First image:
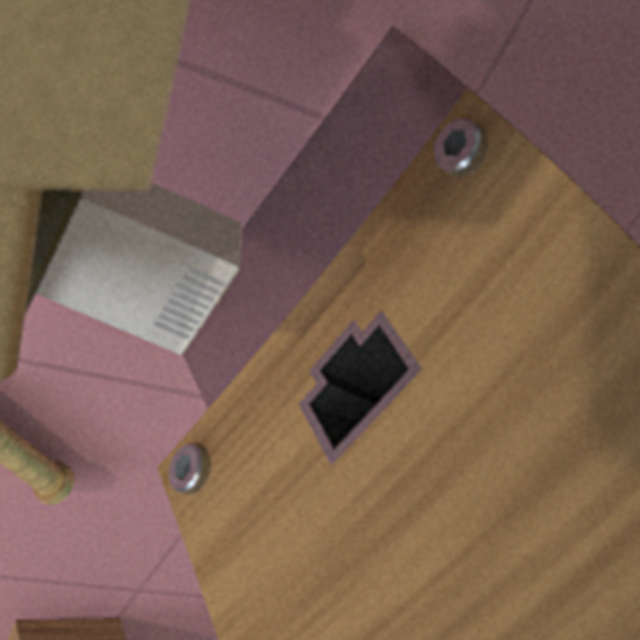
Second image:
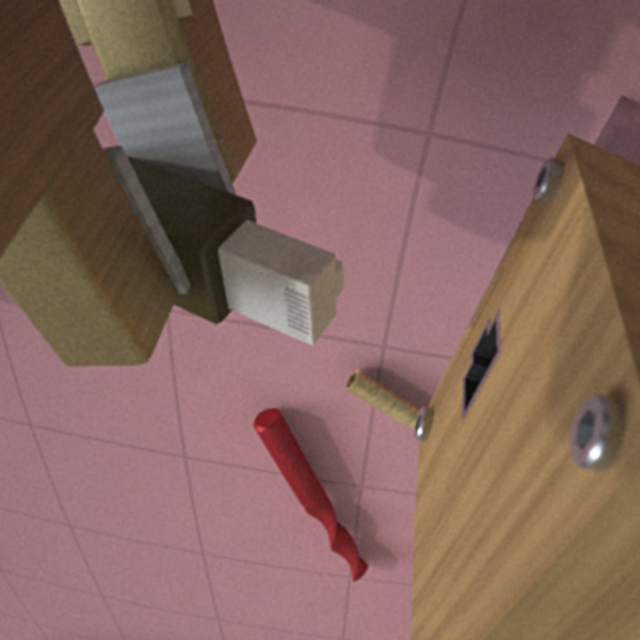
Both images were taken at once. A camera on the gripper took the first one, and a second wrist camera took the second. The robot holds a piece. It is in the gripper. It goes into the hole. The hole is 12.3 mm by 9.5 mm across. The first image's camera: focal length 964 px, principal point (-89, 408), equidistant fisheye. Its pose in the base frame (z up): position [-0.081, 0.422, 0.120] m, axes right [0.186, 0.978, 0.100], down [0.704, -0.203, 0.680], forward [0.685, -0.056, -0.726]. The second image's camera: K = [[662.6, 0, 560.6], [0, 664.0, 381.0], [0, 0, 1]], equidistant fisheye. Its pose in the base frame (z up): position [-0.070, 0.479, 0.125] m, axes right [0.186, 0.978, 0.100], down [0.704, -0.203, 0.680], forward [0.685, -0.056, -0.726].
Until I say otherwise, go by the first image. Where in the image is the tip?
(213, 290)
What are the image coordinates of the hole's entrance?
(357, 387)
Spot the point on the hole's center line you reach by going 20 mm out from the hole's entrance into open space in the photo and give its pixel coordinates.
(223, 327)
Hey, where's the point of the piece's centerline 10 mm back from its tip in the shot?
(113, 246)
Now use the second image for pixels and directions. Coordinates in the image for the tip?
(324, 301)
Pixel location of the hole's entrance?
(480, 366)
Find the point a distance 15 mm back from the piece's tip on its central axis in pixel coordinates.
(235, 264)
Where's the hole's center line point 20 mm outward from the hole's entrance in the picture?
(345, 326)
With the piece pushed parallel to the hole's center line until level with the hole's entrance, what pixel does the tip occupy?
(488, 351)
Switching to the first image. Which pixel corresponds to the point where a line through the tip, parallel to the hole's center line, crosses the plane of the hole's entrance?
(376, 367)
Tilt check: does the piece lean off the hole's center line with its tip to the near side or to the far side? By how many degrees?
23° to the near side
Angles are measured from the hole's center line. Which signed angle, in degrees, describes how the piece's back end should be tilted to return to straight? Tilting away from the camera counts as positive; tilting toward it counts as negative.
-23°
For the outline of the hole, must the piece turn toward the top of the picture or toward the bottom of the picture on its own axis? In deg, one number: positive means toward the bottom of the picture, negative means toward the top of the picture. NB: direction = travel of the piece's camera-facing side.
-13
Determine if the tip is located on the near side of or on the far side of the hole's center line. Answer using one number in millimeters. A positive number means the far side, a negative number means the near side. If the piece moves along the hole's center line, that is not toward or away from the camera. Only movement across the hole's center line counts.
-1
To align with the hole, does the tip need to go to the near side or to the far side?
Far side
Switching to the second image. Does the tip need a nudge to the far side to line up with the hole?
Yes
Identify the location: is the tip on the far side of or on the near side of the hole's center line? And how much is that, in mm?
2 mm to the near side
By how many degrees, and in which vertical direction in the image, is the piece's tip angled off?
5° down
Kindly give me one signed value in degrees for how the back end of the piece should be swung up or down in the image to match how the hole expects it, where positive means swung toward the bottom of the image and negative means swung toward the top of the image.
+5°
